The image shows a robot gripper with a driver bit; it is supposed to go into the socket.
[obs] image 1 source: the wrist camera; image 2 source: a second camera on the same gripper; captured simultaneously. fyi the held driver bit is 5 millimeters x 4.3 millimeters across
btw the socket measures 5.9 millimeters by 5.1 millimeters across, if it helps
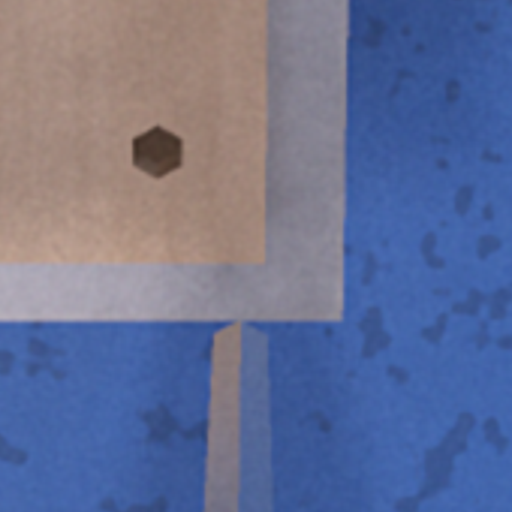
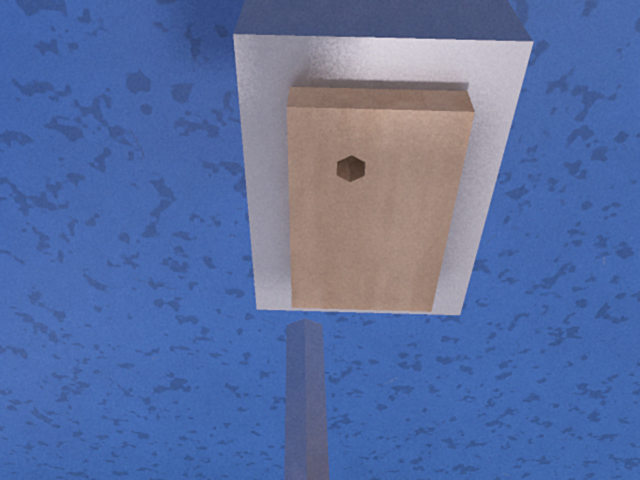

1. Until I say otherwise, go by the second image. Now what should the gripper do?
Tilt the driver bit's rear end 3° left and 2° to the near side, pivoting on its leading end. Shift the driver bit 6.4 mm right and 4.6 mm to the far side. Then push it straight in.
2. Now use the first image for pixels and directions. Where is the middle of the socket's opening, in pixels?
(157, 152)
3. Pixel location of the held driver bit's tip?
(240, 348)
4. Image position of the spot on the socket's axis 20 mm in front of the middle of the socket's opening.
(158, 213)
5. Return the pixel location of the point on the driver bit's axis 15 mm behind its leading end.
(239, 421)
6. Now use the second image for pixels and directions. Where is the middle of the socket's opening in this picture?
(350, 168)
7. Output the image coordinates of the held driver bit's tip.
(304, 329)
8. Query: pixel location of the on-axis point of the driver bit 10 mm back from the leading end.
(305, 403)
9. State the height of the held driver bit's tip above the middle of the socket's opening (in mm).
40.7
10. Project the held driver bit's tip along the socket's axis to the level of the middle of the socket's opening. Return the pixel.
(314, 146)
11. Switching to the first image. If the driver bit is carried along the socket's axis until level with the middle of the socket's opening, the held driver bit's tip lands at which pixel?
(220, 194)
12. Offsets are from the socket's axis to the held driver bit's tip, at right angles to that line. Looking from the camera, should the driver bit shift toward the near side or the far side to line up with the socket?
Near side
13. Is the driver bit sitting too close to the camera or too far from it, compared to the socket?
Too far
